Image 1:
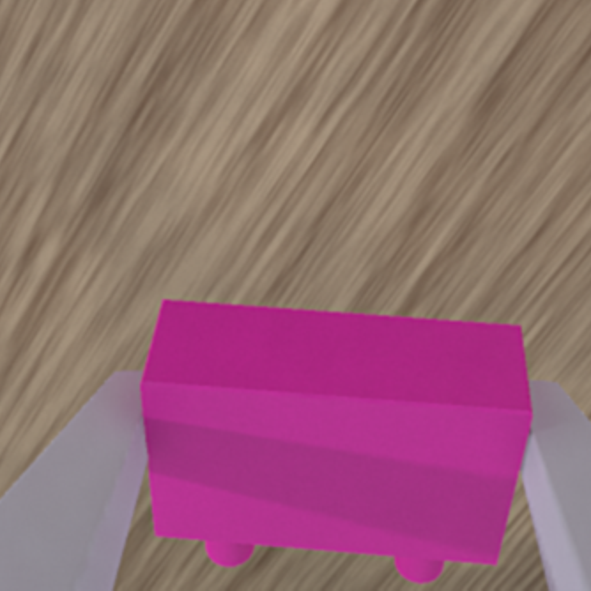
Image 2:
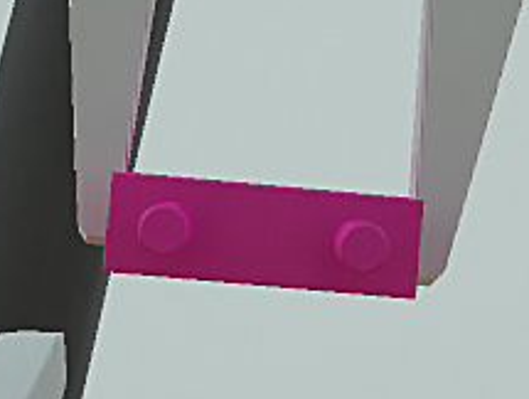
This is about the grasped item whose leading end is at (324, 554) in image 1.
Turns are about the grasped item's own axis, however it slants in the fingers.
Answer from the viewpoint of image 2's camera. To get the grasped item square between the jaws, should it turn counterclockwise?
No
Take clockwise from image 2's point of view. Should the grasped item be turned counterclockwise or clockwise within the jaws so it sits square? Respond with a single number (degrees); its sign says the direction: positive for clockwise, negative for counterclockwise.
2
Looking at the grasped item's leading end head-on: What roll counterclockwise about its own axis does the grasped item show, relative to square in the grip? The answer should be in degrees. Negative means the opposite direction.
2
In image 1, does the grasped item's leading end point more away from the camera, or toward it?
Away
